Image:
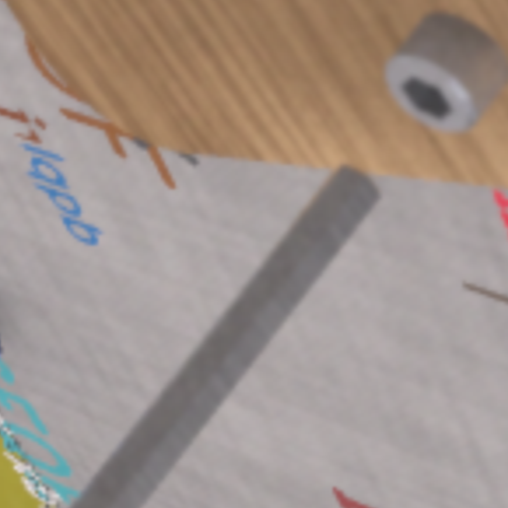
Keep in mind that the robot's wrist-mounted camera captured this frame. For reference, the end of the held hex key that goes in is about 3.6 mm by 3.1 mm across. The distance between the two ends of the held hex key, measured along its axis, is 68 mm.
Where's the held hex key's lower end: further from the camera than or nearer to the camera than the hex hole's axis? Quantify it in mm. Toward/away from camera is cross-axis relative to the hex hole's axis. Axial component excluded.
0 mm
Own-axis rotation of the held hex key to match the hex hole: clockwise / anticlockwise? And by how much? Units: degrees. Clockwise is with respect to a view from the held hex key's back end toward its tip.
Unclear from this view: probably between 18 degrees clockwise and 10 degrees anticlockwise. A closer look or another angle would help.
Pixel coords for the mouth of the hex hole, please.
[427, 98]
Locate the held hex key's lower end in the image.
[358, 181]
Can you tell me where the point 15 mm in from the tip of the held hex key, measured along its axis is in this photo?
[220, 359]
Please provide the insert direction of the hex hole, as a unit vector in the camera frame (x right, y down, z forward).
[0.62, -0.72, 0.32]
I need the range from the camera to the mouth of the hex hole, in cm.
16.0 cm
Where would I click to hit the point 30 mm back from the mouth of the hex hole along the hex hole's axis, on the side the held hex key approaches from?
[147, 452]
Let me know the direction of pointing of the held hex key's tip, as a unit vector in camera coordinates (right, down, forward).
[0.62, -0.72, 0.32]
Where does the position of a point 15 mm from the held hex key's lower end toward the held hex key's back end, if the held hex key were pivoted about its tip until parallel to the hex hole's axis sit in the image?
[218, 358]
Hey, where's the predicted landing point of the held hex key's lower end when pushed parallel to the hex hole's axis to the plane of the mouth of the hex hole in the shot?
[425, 97]
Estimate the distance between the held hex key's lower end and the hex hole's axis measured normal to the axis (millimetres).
0
